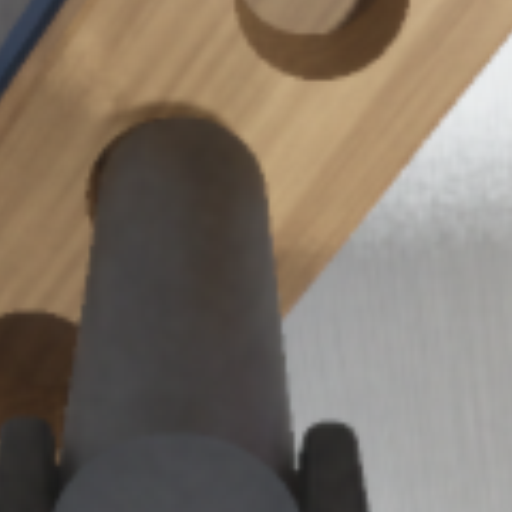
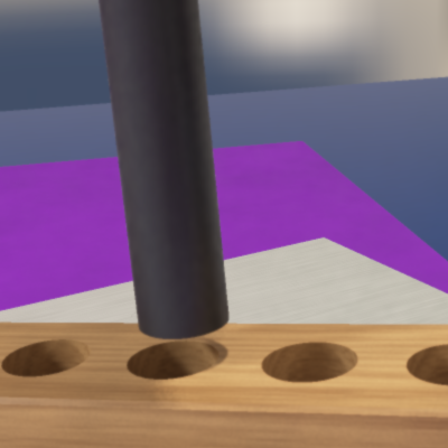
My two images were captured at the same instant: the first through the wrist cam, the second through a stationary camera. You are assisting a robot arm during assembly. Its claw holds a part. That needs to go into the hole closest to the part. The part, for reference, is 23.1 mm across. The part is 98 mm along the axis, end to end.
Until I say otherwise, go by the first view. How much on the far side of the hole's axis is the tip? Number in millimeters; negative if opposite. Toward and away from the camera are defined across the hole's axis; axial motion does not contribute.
-3.7

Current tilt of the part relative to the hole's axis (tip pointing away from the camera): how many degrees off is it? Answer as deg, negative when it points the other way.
1

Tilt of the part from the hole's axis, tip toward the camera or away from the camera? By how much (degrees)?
Away, 1 deg
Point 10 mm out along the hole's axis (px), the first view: x=168, y=223
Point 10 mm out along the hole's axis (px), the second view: x=168, y=323
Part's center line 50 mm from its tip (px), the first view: x=180, y=340
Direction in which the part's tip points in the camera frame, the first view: [0.00, -0.50, 0.87]
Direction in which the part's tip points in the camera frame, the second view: [0.10, 0.96, 0.27]
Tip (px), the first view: x=182, y=199
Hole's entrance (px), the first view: x=169, y=199
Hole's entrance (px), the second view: x=172, y=359
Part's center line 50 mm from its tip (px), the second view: x=162, y=128
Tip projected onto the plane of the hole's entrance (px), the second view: x=188, y=358
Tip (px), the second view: x=183, y=321
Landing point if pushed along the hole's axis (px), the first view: x=183, y=175

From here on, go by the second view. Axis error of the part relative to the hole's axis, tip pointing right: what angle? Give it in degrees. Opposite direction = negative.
-1

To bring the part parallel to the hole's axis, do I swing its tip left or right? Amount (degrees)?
Right, 1 deg
